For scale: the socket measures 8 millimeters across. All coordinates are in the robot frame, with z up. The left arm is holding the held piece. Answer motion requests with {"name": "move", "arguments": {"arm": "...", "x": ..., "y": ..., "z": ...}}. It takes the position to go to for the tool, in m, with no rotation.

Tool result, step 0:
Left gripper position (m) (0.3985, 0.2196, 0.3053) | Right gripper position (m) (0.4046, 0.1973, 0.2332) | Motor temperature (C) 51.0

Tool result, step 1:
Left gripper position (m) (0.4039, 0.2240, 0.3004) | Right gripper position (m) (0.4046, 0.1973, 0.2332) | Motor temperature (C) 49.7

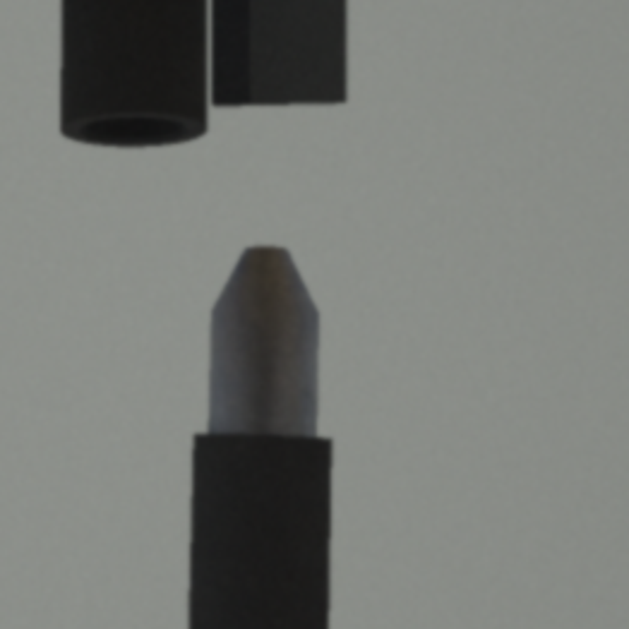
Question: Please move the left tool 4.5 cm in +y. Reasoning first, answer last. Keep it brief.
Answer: Now at (0.4039, 0.2240, 0.3004)
Move by (0.0000, 0.0450, 0.0000)
x: 0.4039 + 0.0000 = 0.4039
y: 0.2240 + 0.0450 = 0.2690
z: 0.3004 + 0.0000 = 0.3004
=> {"name": "move", "arguments": {"arm": "left", "x": 0.4039, "y": 0.2690, "z": 0.3004}}
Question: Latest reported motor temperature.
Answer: 49.7 C
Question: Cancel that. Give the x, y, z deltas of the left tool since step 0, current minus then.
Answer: (0.0054, 0.0044, -0.0049)
